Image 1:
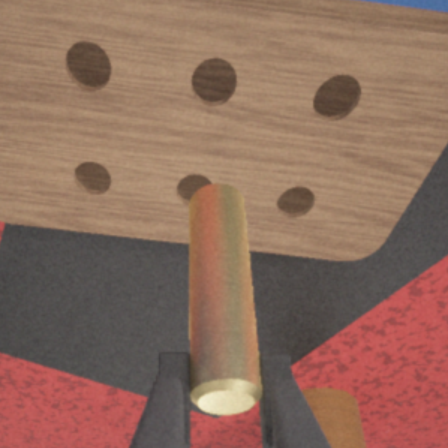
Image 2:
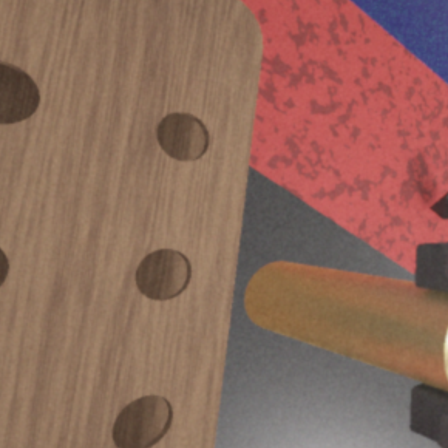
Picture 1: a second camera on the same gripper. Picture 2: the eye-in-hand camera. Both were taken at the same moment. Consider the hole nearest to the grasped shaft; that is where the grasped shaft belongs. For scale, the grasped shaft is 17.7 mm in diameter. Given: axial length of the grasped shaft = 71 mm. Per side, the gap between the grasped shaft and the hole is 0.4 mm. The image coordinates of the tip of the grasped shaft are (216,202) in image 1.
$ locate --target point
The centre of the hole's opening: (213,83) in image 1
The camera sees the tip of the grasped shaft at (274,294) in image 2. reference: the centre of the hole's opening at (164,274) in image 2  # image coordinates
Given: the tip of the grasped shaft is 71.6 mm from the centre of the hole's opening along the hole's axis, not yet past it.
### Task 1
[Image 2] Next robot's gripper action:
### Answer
Swing the grasped shaft's tail end 3° toward the top of the picture and 3° to the far side, pivoting on its tip. Move the grasped shaft 1.5 mm toward the top of the picture and 2.4 mm to the far side. Then guide it straight in.
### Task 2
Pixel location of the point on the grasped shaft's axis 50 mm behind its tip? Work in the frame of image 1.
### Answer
(222,330)
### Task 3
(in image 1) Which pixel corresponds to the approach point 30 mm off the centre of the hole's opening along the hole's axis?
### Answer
(213,123)
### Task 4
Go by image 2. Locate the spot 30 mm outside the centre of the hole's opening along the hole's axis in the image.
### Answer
(206,279)
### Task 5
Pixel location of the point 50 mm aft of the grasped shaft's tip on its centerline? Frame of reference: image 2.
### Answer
(402,325)
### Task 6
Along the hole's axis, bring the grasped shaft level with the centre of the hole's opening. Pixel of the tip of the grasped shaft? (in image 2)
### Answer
(156,277)
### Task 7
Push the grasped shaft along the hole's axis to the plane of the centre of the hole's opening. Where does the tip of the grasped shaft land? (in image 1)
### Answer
(215,90)
